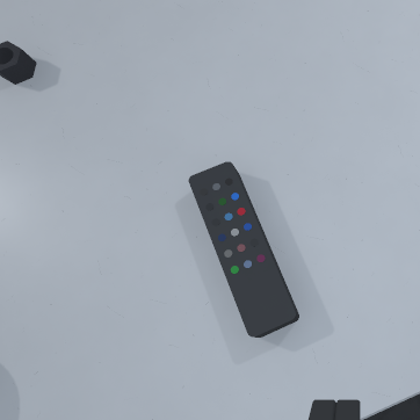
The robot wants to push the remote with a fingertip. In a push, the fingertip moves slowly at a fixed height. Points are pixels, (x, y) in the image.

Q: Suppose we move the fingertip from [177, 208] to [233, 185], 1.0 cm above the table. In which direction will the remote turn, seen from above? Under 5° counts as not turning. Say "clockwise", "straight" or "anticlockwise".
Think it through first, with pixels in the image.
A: In the image, it goes mostly right.
The center of mass is at [243, 247].
The push's line passes above the center of mass.
Pushing right, above the center of mass, turns it clockwise.
Answer: clockwise
